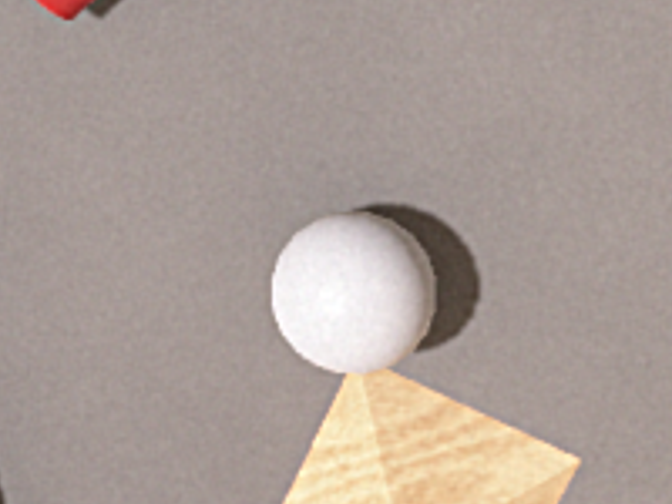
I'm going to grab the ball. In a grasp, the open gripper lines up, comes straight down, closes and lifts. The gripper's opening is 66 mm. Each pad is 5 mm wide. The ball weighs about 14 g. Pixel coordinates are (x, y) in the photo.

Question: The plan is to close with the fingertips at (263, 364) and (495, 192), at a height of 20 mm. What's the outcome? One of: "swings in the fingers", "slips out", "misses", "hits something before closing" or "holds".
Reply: holds
